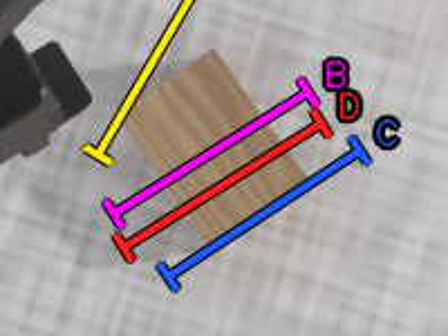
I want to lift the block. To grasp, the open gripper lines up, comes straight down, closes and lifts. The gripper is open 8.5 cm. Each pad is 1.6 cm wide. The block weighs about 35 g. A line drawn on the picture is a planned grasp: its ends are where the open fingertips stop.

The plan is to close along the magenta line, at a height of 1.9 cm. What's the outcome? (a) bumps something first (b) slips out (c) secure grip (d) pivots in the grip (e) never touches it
c
